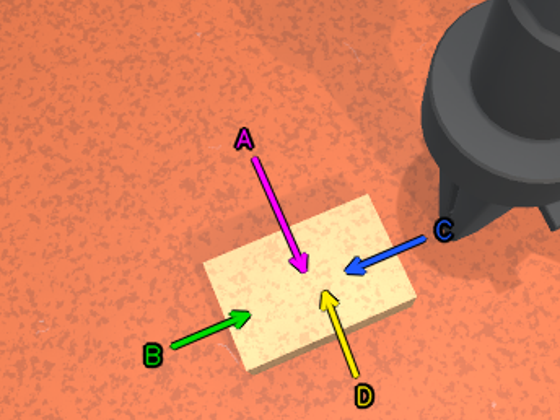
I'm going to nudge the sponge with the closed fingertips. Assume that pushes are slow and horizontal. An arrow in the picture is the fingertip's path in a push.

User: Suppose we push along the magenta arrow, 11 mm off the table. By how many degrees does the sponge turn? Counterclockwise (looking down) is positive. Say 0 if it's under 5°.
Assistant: 0
